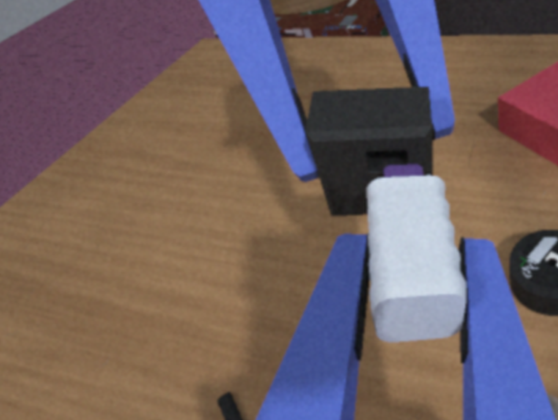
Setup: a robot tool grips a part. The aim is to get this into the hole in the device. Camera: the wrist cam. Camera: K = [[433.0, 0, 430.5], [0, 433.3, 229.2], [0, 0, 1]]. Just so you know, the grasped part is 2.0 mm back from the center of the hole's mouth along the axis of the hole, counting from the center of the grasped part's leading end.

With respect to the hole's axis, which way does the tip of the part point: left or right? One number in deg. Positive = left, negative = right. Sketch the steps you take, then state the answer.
Tip at (402, 173)
30 mm back along its center line: (415, 279)
If it were straight, that would be at (404, 288)
The difference has a component of 10.2 px right
At about 5.47 px/mm, that's 10.2 / 5.47 = 1.9 mm
Its tail end leans asin(1.9 / 30) = 4° that way, so its tip points left
So: 4
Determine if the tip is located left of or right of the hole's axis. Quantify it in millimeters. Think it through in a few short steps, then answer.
Tip at (402, 173), hole at (387, 161)
Gap along the axis ≈ 2.0 mm
Pushed straight in, it lands at (402, 167)
Its miss has a component of 15.1 px right
Scale that way ≈ 4.39 px/mm
Offset = 15.1 / 4.39 = 3.4 mm
So: 3.4 mm right
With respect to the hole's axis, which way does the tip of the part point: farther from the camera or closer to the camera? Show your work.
Tip at (402, 173)
30 mm back along its center line: (415, 279)
If it were straight, that would be at (404, 288)
The difference has a component of 8.1 px closer to the camera
At about 2.81 px/mm, that's 8.1 / 2.81 = 2.9 mm
Its tail end leans asin(2.9 / 30) = 6° that way, so its tip points farther from the camera
So: Farther
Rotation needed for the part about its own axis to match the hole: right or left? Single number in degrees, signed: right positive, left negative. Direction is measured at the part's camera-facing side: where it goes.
-4
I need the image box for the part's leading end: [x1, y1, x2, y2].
[386, 164, 418, 181]
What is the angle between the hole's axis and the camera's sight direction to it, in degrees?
43
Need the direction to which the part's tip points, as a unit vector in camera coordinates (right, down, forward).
[-0.12, -0.73, 0.68]
